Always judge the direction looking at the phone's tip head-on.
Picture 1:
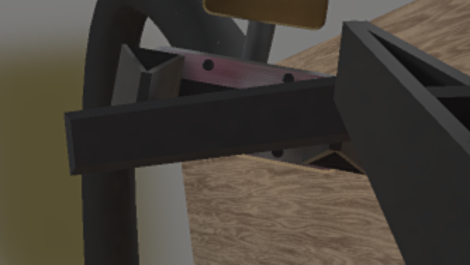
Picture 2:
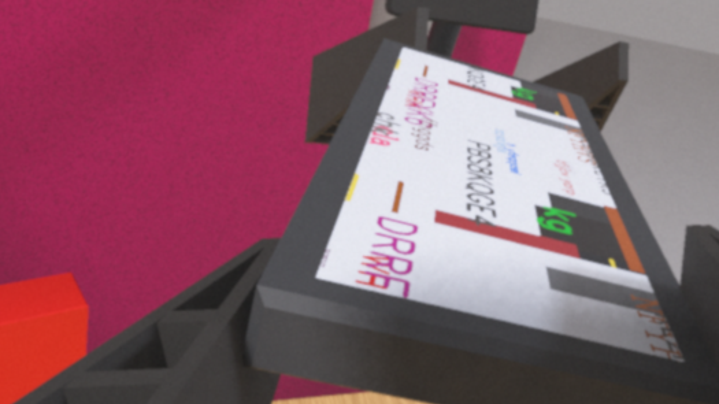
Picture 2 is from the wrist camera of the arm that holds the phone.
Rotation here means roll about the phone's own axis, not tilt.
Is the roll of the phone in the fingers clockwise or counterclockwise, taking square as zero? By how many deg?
18° counterclockwise
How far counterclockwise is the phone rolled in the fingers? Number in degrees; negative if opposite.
18
